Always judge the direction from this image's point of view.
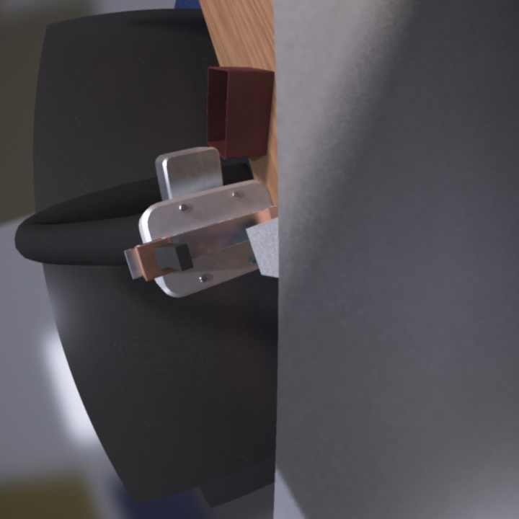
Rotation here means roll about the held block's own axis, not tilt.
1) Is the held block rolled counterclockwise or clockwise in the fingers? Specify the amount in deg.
19.6 degrees counterclockwise
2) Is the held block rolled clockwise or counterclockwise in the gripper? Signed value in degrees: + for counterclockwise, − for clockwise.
19.6
